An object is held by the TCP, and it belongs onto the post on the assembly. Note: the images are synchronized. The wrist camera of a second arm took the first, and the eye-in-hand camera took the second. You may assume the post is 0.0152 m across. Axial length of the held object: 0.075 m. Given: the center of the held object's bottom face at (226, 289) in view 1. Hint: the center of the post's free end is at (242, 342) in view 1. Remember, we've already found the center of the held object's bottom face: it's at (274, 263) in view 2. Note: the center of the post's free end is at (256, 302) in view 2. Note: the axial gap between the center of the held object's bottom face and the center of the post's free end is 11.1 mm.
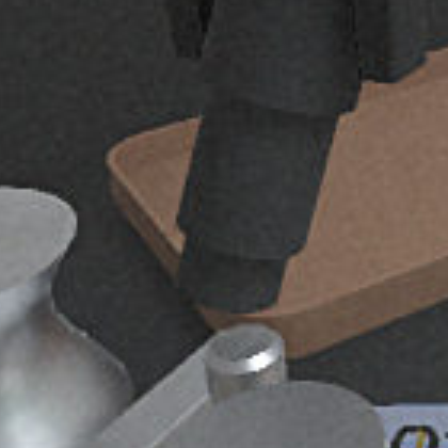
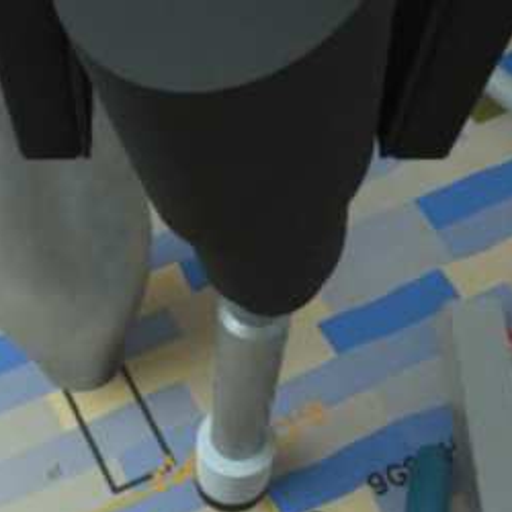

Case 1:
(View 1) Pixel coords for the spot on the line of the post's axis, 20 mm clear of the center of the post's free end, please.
(230, 251)
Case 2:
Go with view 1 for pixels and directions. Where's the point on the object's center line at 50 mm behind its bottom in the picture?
(290, 41)
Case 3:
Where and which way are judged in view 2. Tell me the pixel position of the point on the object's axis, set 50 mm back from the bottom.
(247, 96)
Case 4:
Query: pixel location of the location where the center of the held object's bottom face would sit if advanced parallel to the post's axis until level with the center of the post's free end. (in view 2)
(268, 301)
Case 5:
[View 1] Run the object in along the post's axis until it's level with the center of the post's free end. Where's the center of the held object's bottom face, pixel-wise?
(233, 339)
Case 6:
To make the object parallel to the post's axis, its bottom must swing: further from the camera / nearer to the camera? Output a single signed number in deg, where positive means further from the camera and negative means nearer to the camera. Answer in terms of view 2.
-19.8
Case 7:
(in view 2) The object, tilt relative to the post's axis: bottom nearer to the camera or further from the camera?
Further
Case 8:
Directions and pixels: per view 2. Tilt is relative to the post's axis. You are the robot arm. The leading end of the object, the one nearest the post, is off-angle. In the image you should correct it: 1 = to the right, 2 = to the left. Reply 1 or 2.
2
